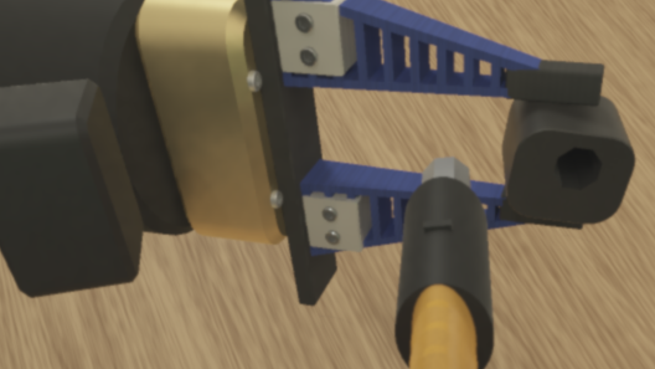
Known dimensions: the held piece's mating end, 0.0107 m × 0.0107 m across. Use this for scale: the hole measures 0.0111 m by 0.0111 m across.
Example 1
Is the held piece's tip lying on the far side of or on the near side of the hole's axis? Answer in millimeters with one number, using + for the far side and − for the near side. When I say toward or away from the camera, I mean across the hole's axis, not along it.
-8.1
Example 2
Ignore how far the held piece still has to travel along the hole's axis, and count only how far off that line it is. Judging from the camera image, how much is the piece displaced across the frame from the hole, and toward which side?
30.9 mm toward the left
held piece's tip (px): [446, 177]
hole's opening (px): [577, 169]
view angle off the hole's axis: 30.7°
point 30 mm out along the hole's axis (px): [596, 240]
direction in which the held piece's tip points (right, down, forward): [0.01, -0.67, 0.75]
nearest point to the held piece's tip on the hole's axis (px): [582, 187]
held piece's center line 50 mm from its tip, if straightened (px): [444, 319]
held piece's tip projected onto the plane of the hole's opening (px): [447, 159]
